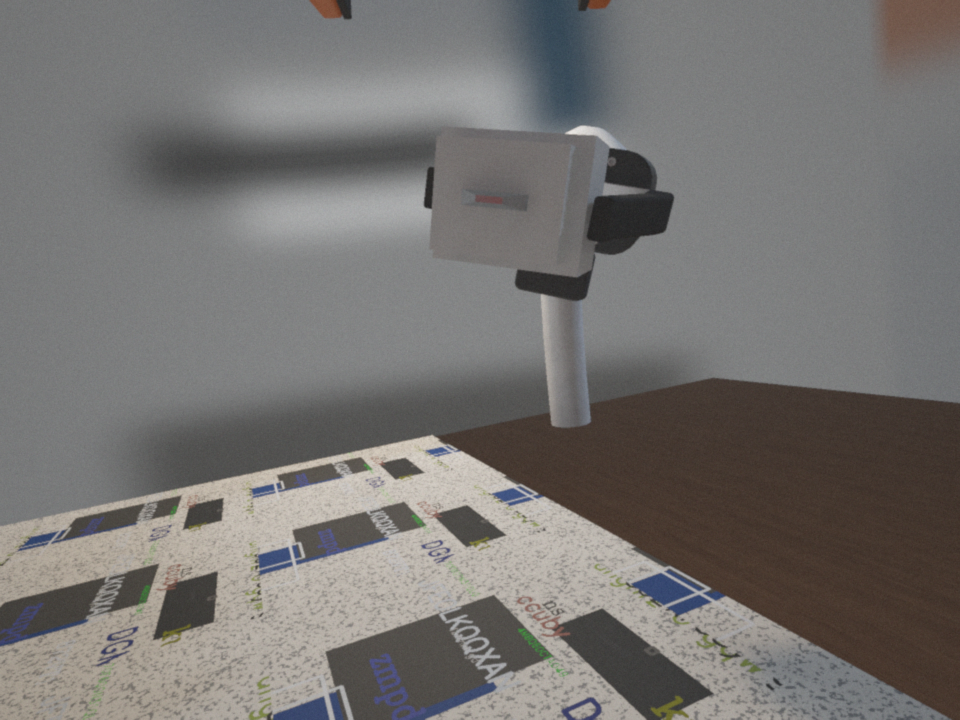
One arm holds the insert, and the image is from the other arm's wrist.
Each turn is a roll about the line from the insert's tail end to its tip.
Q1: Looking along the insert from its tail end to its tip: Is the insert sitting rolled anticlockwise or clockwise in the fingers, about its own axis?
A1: clockwise

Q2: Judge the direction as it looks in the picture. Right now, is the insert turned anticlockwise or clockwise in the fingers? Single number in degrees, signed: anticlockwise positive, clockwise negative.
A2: 5

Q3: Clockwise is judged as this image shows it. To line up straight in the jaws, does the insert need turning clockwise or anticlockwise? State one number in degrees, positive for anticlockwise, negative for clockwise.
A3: -5
